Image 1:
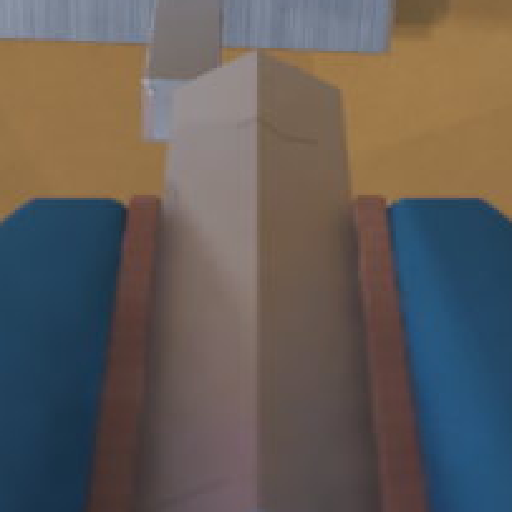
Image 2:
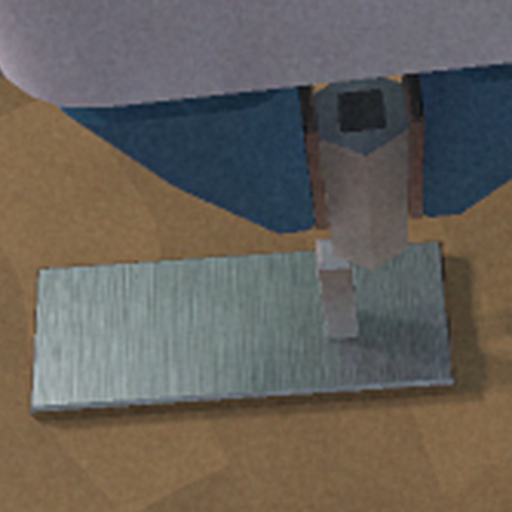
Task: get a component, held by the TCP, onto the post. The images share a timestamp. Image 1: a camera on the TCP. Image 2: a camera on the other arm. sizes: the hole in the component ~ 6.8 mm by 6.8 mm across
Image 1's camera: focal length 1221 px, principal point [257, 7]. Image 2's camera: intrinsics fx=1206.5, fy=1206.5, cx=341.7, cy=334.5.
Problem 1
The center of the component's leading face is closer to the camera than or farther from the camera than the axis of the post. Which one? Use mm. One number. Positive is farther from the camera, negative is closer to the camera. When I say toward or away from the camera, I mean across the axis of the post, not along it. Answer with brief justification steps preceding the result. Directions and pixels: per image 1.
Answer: Image 1: leading end at [257, 125], post at [179, 118]
Image 2: leading end at [368, 232], post at [333, 250]
Let g be the gap along the axis, d the offset away from image 1's camera, and s the offset to the right in image 1
s ≈ 6.3 mm
In image 1 it looks 0.0 mm out along the axis: 0.57 g + 0.82 d - 0.04 s = 0.0
In image 2 it looks 2.5 mm out along the axis: 0.46 g - 0.88 d - 0.06 s = 2.5
Solving: g = 2.9 mm, d = -1.7 mm
=> -1.7
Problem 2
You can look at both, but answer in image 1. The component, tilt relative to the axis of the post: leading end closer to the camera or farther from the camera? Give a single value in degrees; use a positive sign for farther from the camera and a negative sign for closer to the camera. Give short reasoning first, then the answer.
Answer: If it were straight, the component would be seen about 35° from end-on
It's seen about 37° from end-on
Its tail end leans 37 - 35 = 2° farther from the camera, so its leading end points closer to the camera
=> -2
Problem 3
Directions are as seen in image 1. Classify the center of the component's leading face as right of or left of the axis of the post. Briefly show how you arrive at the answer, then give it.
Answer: Leading end at [257, 125], post at [179, 118]
Gap along the axis ≈ 2.9 mm
Pushed straight on, it lands at [257, 105]
Its miss has a component of 76.8 px right
Scale that way ≈ 12.12 px/mm
Offset = 76.8 / 12.12 = 6.3 mm
=> right
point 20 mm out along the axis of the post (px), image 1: [164, 286]
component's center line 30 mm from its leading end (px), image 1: [257, 435]
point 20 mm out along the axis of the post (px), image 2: [327, 194]
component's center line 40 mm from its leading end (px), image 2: [361, 112]
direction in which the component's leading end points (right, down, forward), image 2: [0.04, 0.36, 0.93]
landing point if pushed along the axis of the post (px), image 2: [368, 240]
